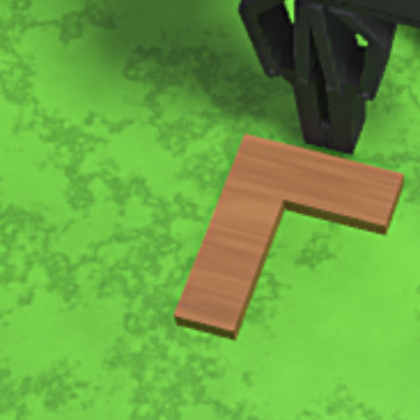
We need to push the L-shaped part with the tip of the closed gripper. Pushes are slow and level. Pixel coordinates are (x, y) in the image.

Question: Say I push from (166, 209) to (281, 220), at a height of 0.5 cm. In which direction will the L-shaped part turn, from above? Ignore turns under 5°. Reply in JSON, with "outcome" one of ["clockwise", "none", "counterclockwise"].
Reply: {"outcome": "none"}
